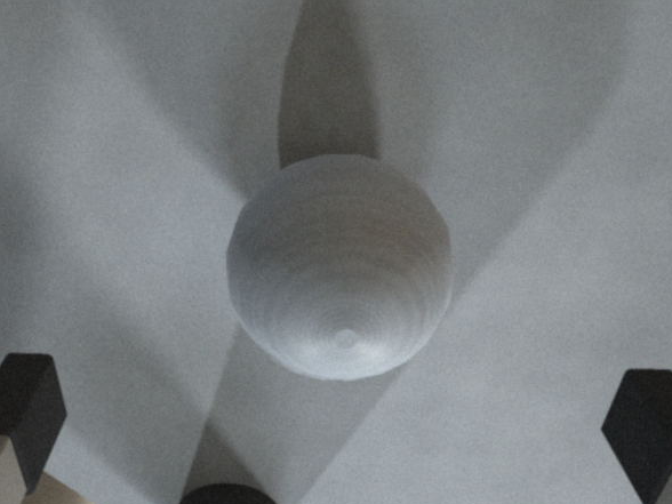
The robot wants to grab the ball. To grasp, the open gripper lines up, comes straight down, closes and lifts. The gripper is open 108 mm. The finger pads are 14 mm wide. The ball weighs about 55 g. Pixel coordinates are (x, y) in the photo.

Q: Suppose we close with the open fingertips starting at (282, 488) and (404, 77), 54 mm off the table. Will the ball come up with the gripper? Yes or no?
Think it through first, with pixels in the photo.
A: Way in: clear.
The fingers overlap it by 2 mm from their tips.
They meet a corner or a slope.
That's too steep for friction to hold.
Answer: No
